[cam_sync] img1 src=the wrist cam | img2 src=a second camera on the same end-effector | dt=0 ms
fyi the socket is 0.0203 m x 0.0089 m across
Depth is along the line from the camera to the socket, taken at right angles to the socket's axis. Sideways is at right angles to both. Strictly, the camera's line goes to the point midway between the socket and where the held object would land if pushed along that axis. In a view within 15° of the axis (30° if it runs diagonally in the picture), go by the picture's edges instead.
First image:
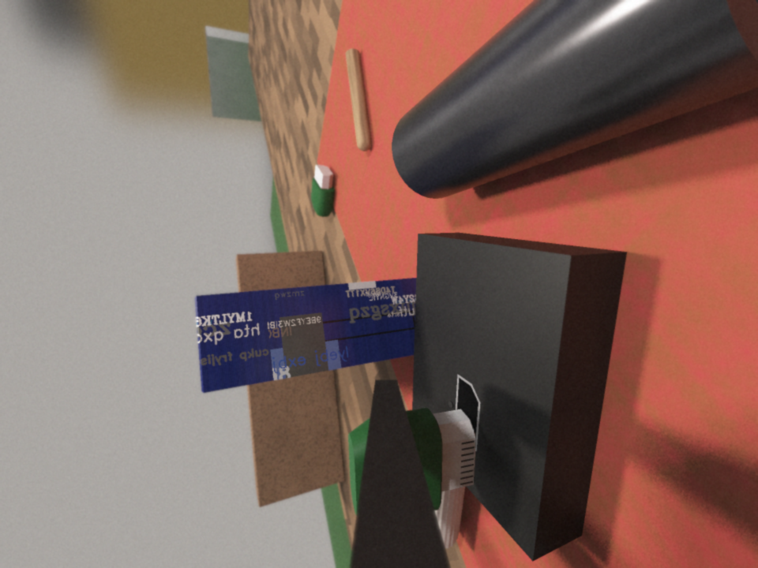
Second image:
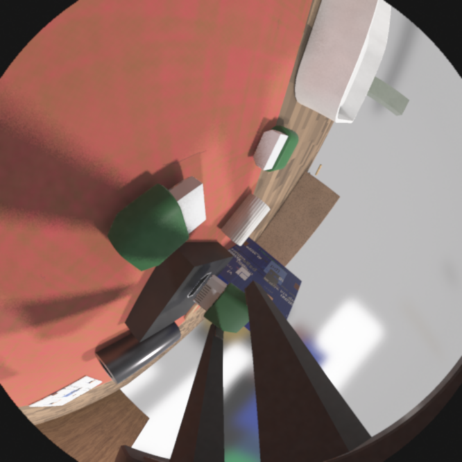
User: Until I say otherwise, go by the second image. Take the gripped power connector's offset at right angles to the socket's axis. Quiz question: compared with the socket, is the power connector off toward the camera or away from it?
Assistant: Toward it
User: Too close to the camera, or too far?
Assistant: Too close.
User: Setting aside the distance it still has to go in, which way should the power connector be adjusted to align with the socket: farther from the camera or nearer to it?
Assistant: Farther
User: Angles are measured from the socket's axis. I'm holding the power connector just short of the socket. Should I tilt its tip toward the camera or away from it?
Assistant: Away from the camera.
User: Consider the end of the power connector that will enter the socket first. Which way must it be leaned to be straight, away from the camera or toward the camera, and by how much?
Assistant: Away from the camera, 8°
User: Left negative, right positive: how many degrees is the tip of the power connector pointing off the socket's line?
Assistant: -7°
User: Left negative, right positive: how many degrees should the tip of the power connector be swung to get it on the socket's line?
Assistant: 7°
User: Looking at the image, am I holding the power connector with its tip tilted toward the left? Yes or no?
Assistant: Yes
